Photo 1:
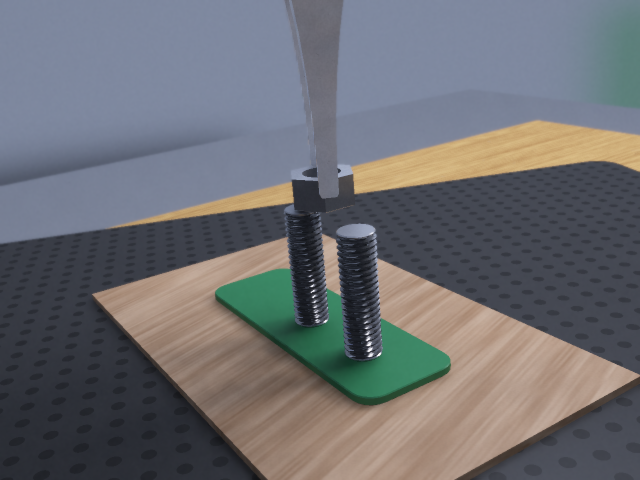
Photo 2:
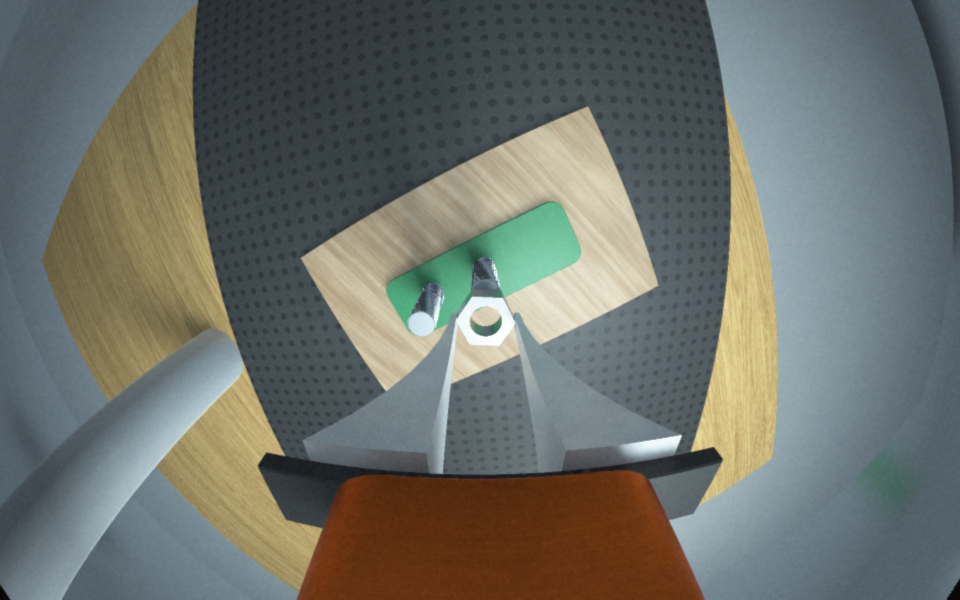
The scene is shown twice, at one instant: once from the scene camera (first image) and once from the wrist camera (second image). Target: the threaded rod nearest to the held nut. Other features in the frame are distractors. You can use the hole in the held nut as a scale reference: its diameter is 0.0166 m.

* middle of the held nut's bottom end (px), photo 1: (323, 202)
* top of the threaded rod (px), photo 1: (301, 208)
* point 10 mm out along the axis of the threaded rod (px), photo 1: (299, 185)
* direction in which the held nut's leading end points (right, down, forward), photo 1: [0.08, 0.93, 0.35]
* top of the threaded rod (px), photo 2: (485, 293)
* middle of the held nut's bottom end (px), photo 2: (485, 311)
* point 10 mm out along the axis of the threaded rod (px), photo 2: (486, 300)
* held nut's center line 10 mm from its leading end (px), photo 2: (485, 319)
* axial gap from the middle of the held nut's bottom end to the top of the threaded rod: 1.4 mm
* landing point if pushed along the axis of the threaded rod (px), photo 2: (485, 310)
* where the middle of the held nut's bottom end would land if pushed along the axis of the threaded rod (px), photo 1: (324, 205)
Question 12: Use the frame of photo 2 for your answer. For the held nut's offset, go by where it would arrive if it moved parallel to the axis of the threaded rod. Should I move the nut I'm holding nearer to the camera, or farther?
I should move it nearer.
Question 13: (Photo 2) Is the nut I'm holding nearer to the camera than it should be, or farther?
It's farther than it should be.
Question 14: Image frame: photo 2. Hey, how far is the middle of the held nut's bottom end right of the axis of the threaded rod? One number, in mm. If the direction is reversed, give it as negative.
-0.7
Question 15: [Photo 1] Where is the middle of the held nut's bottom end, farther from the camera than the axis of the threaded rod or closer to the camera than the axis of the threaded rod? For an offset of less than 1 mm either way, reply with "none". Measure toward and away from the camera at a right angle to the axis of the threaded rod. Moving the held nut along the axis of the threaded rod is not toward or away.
none
